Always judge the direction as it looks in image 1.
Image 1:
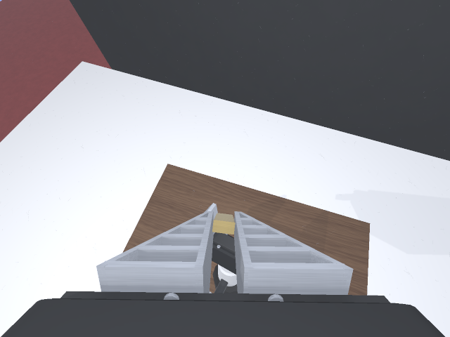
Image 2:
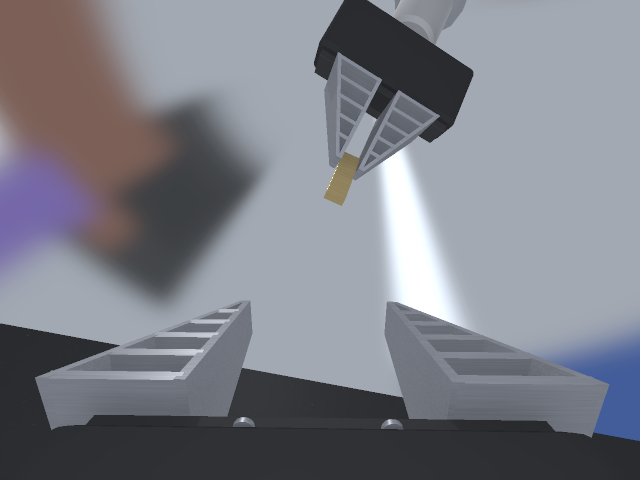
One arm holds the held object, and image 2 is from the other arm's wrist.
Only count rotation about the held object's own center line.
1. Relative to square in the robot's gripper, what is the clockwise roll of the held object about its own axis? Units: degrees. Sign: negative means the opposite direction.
+6.4
